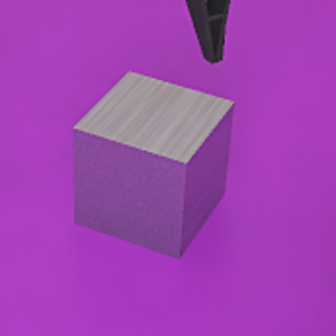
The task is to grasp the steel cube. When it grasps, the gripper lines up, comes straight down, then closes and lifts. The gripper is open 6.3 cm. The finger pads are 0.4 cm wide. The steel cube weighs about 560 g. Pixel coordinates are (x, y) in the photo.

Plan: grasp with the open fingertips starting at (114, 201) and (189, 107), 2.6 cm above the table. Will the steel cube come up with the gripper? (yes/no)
yes
